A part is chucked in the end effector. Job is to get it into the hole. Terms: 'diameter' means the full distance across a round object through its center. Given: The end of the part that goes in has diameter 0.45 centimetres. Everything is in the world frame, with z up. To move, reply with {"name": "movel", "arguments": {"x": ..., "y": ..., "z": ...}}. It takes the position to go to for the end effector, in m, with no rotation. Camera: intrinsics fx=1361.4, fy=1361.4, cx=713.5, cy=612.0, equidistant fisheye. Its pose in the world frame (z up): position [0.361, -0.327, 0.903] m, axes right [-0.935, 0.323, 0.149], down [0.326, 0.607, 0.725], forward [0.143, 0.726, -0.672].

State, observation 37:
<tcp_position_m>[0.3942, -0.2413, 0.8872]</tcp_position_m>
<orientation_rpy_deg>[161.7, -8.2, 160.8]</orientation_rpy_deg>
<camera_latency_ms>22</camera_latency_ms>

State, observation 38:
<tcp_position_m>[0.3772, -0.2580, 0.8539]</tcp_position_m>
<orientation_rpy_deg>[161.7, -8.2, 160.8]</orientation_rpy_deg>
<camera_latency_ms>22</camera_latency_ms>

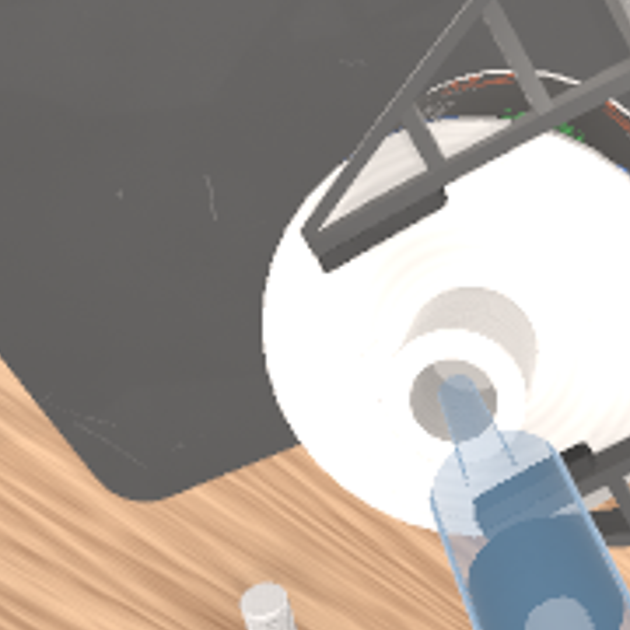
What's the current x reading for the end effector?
0.3772

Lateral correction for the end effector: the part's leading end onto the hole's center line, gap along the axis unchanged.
{"name": "movel", "arguments": {"x": 0.3782, "y": -0.2570, "z": 0.8542}}

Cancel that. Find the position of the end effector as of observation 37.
[0.3942, -0.2413, 0.8872]
